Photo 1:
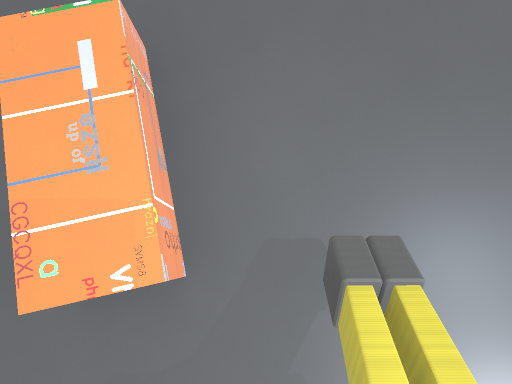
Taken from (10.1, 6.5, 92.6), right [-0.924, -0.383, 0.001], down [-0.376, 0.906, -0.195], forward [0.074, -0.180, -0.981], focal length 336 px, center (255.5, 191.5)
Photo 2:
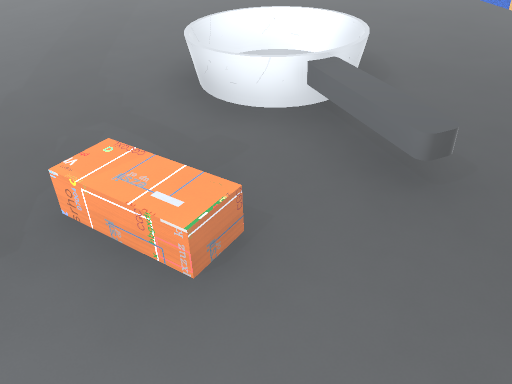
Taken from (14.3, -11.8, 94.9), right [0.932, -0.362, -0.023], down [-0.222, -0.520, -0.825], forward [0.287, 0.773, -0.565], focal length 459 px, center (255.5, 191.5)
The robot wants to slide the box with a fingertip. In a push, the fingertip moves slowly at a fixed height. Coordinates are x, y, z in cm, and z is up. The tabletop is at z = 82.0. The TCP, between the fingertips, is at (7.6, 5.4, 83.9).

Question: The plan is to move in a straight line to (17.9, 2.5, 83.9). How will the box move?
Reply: It slides, and turns counterclockwise by about 25° (seen from above).
